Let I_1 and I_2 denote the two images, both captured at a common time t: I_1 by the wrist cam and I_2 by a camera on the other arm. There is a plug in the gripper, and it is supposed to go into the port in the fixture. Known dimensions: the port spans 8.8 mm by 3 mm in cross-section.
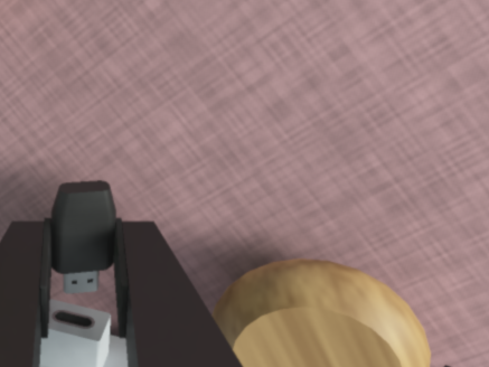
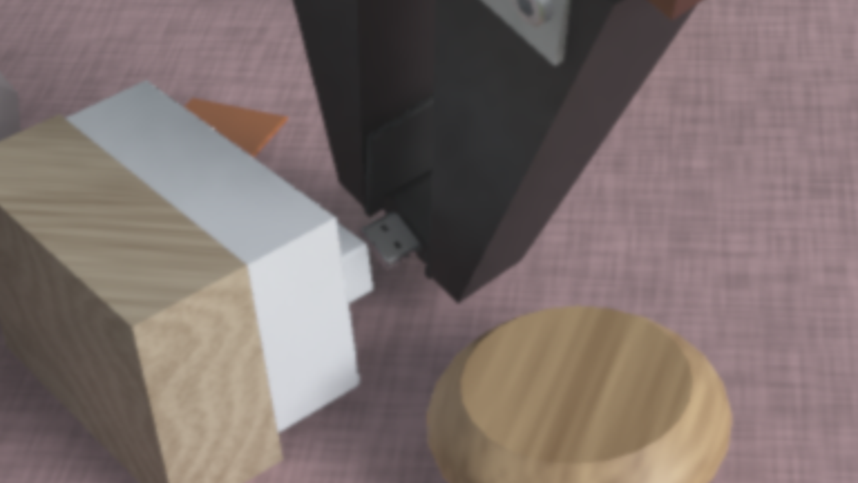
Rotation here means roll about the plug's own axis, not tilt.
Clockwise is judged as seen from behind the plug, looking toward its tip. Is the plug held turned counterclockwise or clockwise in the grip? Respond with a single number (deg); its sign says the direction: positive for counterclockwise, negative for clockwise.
10

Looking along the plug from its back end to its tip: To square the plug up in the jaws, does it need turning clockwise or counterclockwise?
clockwise

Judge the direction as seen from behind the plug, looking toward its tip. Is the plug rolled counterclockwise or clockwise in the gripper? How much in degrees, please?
10° counterclockwise
